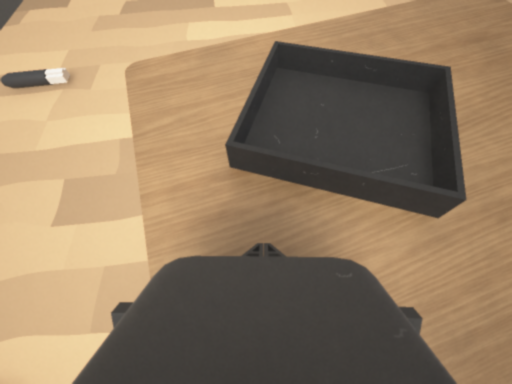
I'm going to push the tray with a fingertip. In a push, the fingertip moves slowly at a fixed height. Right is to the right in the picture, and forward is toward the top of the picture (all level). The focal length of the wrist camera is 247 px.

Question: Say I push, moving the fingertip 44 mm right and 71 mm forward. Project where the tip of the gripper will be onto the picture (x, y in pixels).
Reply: (324, 147)

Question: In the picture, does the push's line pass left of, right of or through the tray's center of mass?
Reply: Through it

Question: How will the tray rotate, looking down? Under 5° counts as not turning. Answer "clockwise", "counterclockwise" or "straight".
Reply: straight
